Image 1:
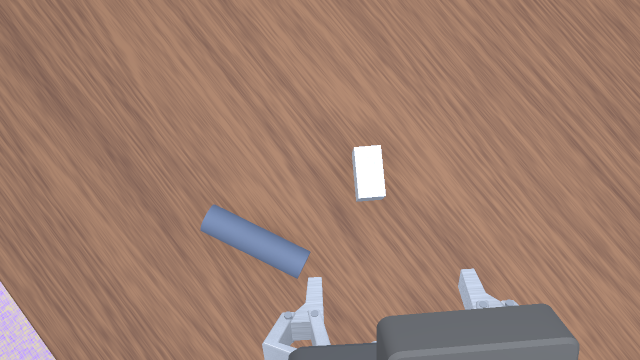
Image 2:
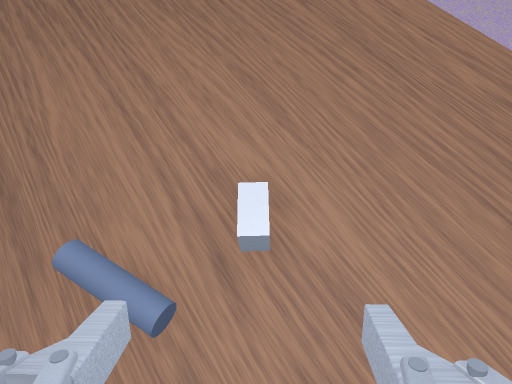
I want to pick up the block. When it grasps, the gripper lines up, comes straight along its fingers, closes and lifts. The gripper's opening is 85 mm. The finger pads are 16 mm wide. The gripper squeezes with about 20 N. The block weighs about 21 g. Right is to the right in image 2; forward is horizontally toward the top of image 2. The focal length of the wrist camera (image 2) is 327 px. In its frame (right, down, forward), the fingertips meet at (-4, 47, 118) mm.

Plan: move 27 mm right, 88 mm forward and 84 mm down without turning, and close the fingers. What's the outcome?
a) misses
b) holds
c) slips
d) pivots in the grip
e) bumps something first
b
